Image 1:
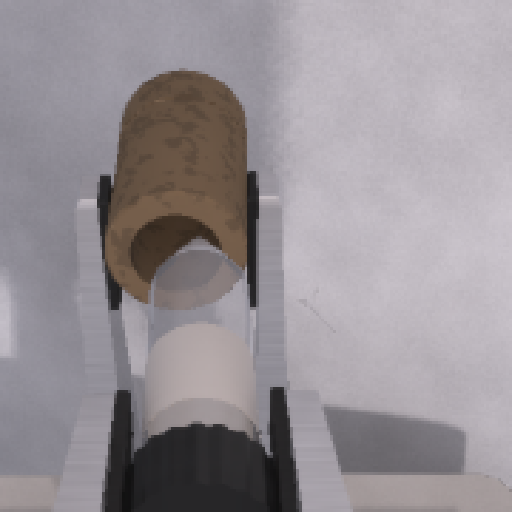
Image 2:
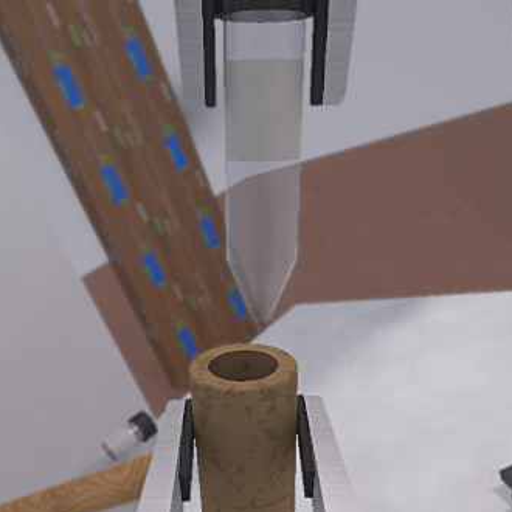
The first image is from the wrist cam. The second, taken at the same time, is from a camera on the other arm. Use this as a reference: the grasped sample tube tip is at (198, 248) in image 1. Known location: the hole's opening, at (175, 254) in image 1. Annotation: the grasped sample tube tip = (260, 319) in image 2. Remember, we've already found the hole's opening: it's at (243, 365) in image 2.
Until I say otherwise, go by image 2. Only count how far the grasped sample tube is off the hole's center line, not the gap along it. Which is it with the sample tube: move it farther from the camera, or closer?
Move it closer to the camera, 6 mm.
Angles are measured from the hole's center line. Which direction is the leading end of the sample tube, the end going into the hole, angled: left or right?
left
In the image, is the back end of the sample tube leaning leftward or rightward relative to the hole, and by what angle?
Rightward, 2°
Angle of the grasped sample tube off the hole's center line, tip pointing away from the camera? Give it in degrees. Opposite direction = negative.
-5
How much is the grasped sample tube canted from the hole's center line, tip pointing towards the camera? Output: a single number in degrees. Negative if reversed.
5
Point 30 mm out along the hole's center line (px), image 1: (166, 393)
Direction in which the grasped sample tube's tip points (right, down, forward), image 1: [0.02, -0.66, 0.75]
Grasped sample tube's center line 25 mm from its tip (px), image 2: (262, 179)
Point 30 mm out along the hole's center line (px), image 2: (237, 200)
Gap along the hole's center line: 7 mm
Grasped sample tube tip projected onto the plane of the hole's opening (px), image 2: (261, 351)
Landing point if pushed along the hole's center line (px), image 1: (200, 220)
